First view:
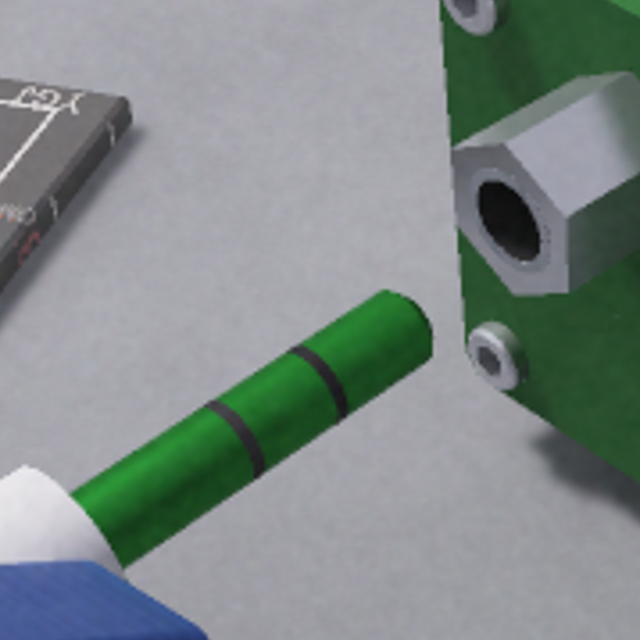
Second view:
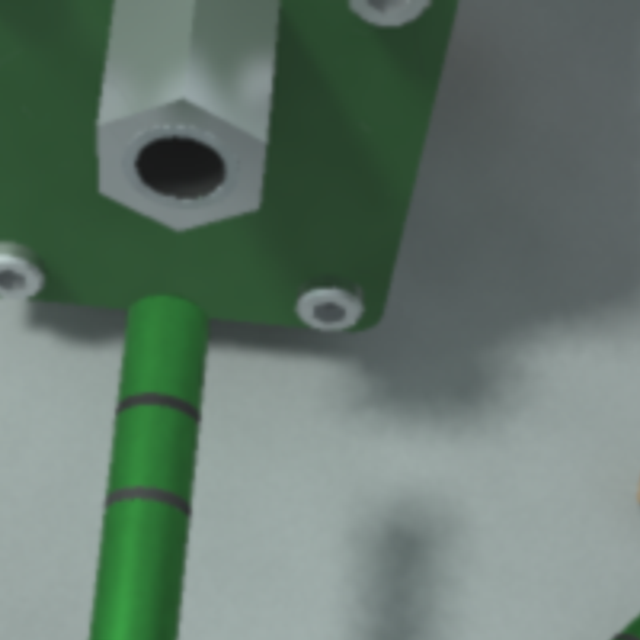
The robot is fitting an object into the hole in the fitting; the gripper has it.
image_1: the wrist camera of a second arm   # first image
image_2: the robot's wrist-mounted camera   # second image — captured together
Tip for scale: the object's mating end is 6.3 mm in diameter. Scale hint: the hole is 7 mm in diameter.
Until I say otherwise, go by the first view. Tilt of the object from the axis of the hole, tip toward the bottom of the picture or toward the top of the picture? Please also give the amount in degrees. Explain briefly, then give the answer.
Tip at (413, 320)
20 mm back along its center line: (195, 465)
If it were straight, that would be at (193, 455)
The difference has a component of 10.0 px toward the bottom of the picture
At about 14.5 px/mm, that's 10.0 / 14.5 = 0.7 mm
Its rear end leans asin(0.7 / 20) = 2° that way, so its tip points toward the top of the picture
Answer: up, 2°
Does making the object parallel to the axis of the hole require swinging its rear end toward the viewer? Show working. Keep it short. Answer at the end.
Tip at (413, 320)
20 mm back along its center line: (195, 465)
If it were straight, that would be at (193, 455)
The difference has a component of 4.0 px away from the viewer
At about 5.66 px/mm, that's 4.0 / 5.66 = 0.7 mm
Its rear end leans asin(0.7 / 20) = 2° that way, so its tip points toward the viewer
Answer: yes
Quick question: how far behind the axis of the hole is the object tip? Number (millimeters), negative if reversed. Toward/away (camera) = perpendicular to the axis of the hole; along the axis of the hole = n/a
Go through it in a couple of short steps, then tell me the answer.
The first view: tip at (413, 320), hole at (509, 220)
The second view: tip at (169, 309), hole at (180, 168)
Let g be the gap along the axis, d the offset away from the first view's camera, and s the offset downward in the first view
s ≈ 2.6 mm
In the first view it looks 9.9 mm out along the axis: 0.85 g + 0.52 d = 9.9
In the second view it looks 0.4 mm across the axis (right is positive): -0.66 d + 0.75 s = 0.4
Solving: g = 10.2 mm, d = 2.3 mm
Answer: +2.3
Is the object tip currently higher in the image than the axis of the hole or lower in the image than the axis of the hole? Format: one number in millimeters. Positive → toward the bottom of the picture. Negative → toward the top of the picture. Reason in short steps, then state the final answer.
Tip at (413, 320), hole at (509, 220)
Gap along the axis ≈ 10.2 mm
Pushed straight in, it lands at (513, 258)
Its miss has a component of 34.5 px toward the bottom of the picture
Scale that way ≈ 13.11 px/mm
Offset = 34.5 / 13.11 = 2.6 mm
Answer: +2.6
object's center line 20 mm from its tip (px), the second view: (143, 550)
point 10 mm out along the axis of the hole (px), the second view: (168, 278)
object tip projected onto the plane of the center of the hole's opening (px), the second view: (182, 200)
